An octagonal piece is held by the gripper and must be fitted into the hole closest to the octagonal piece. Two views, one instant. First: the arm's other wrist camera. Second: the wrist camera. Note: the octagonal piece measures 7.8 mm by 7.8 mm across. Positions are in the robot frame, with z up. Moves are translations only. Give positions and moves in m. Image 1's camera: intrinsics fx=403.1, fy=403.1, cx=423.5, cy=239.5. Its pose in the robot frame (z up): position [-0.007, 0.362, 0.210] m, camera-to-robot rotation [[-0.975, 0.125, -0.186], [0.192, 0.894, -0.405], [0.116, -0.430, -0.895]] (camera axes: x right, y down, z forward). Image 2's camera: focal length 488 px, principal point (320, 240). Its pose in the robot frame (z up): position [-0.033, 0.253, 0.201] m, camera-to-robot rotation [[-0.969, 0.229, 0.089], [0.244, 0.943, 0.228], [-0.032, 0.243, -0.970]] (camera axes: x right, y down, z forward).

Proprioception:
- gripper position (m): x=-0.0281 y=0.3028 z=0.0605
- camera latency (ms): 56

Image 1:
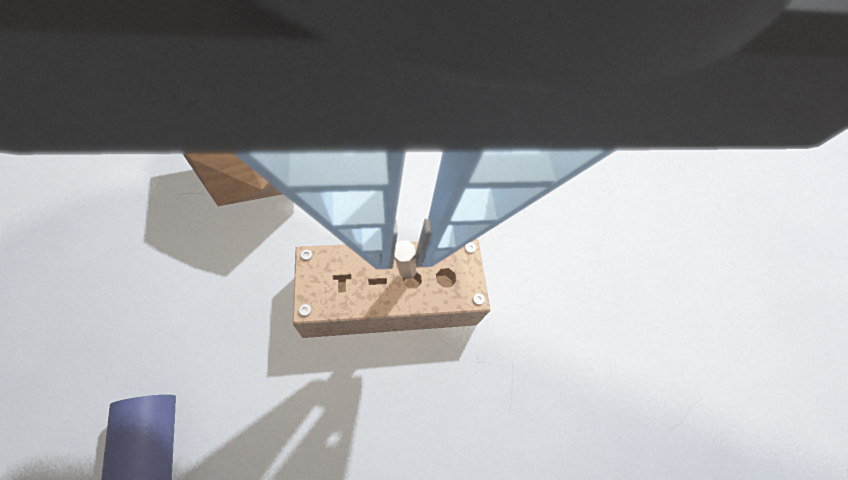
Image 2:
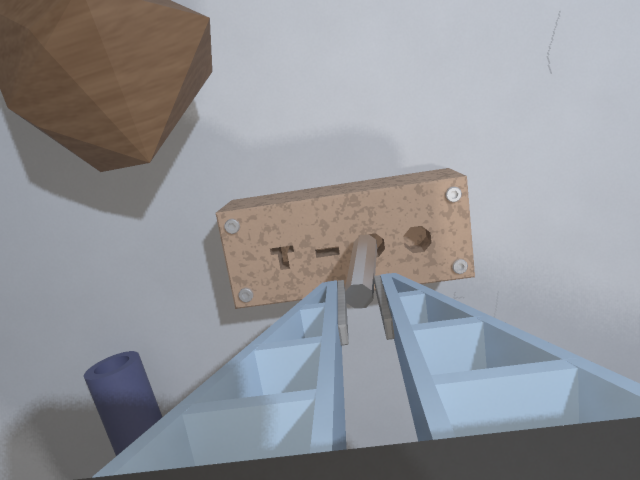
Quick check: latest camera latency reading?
56 ms
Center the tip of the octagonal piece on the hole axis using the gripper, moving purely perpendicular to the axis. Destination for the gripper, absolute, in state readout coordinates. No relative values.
x=-0.0303 y=0.3053 z=0.0605
